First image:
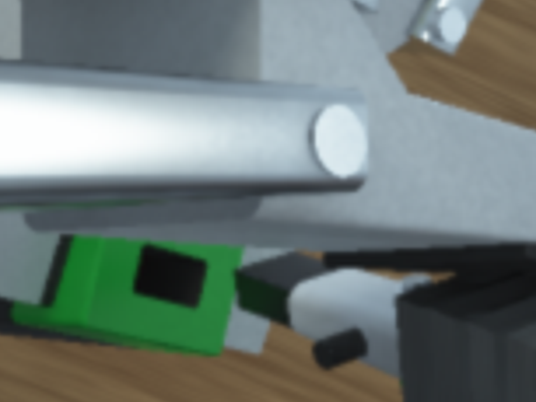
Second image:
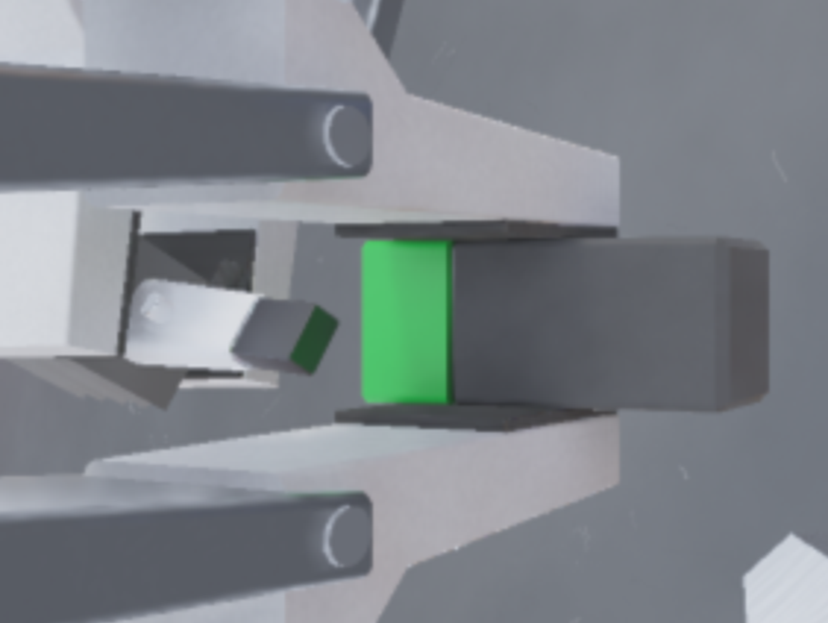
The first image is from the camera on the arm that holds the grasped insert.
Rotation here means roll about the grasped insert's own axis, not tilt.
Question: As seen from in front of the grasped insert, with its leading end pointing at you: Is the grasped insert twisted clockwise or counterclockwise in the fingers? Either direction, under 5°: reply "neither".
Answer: clockwise
